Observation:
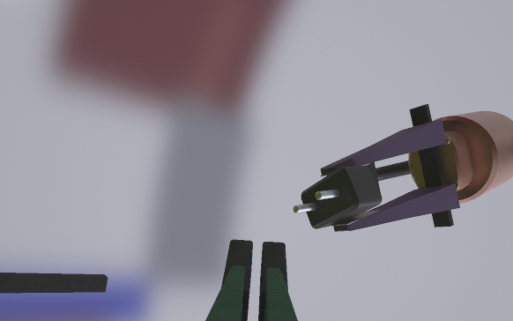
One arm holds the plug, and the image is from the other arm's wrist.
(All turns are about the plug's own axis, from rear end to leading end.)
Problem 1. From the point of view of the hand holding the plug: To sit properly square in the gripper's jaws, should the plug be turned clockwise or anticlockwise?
Anticlockwise

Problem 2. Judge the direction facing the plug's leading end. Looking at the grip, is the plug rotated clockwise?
No
